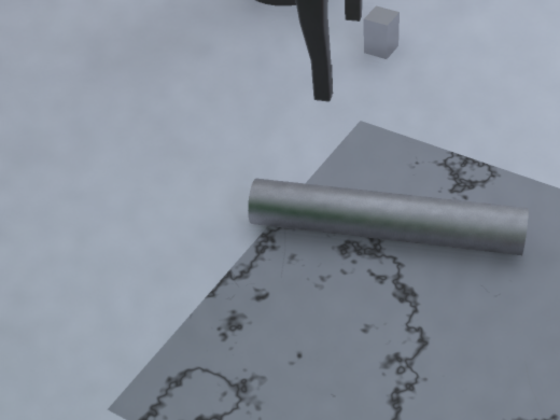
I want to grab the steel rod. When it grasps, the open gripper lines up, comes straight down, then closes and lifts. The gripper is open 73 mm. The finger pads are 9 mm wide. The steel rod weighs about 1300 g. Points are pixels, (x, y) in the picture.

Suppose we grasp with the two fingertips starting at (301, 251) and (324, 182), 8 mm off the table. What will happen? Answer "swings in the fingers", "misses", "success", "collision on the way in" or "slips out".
swings in the fingers
